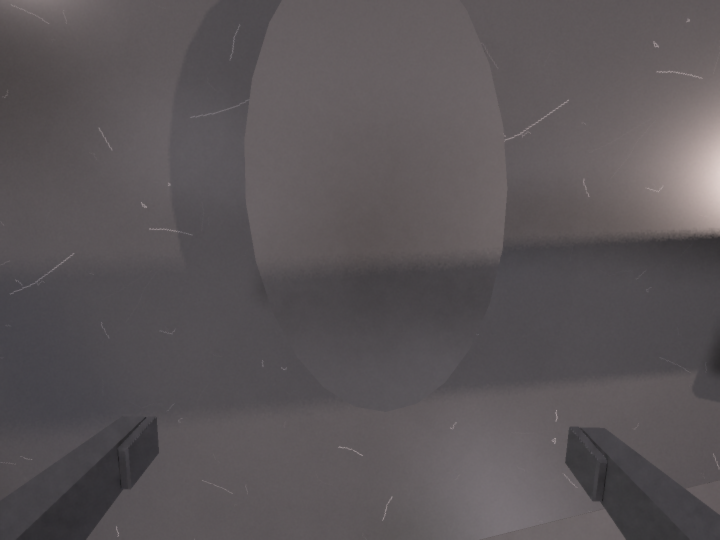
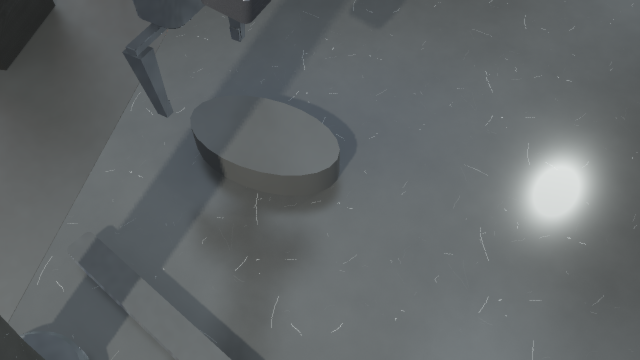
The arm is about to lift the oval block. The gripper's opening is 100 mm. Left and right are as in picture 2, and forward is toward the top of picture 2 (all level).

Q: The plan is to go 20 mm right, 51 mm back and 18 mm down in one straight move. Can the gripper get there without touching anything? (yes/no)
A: yes
